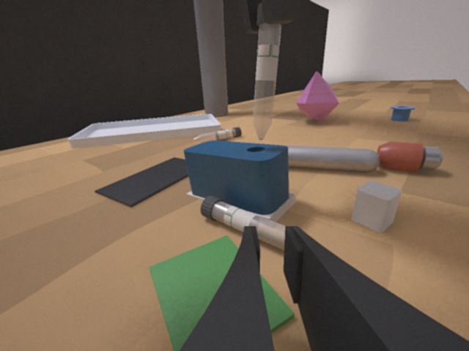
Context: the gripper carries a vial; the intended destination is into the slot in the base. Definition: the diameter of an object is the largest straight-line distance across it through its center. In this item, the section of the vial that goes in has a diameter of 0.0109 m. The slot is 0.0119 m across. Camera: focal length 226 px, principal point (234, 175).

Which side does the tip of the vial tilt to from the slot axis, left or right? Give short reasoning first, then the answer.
Tip at (260, 139)
50 mm back along its center line: (268, 45)
If it were straight, that would be at (254, 45)
The difference has a component of 13.9 px right
At about 1.94 px/mm, that's 13.9 / 1.94 = 7.2 mm
Its back end leans asin(7.2 / 50) = 8° that way, so its tip points left
So: left

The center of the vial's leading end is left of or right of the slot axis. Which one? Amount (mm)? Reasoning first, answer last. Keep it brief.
Tip at (260, 139), slot at (256, 149)
Gap along the axis ≈ 6.3 mm
Pushed straight in, it lands at (261, 149)
Its miss has a component of 5.6 px right
Scale that way ≈ 1.62 px/mm
Offset = 5.6 / 1.62 = 3.5 mm
So: right, 3.5 mm
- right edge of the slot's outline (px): (265, 148)
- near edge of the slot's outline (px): (256, 151)
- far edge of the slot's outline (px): (255, 146)
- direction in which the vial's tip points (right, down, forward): [-0.04, 0.92, 0.39]
